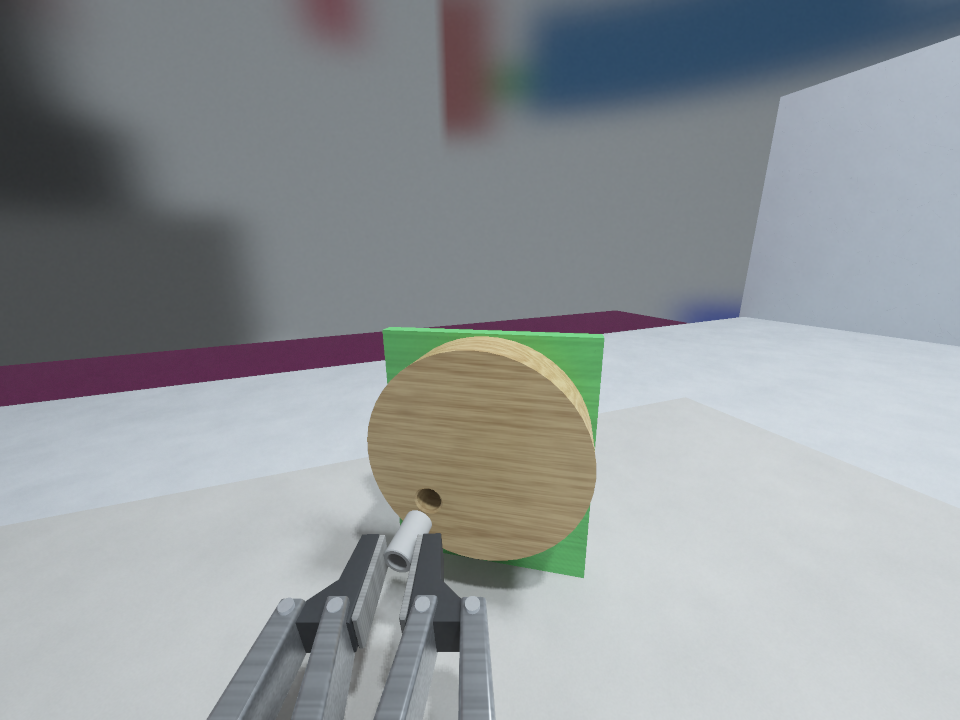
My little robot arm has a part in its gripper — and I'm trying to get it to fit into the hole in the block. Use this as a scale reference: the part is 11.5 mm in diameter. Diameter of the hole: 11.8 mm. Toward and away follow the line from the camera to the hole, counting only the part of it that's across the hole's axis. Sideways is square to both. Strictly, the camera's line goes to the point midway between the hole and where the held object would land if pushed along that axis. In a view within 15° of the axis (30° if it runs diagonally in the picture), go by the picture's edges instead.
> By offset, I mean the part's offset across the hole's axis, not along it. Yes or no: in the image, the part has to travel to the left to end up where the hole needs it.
Yes

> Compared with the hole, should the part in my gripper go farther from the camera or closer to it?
It should go farther from the camera.

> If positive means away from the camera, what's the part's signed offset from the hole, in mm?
-1.9 mm

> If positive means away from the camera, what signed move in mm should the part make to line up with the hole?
+1.9 mm

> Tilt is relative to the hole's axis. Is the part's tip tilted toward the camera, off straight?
Yes.
